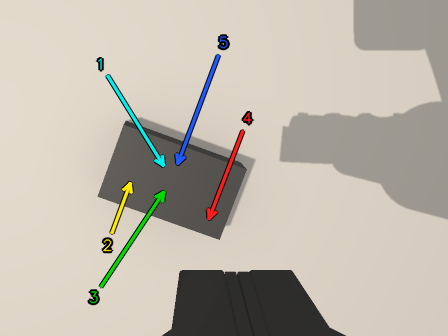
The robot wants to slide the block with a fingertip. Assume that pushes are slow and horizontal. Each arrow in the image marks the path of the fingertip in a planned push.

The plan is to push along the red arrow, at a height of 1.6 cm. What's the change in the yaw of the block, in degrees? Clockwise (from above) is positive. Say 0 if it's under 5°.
54
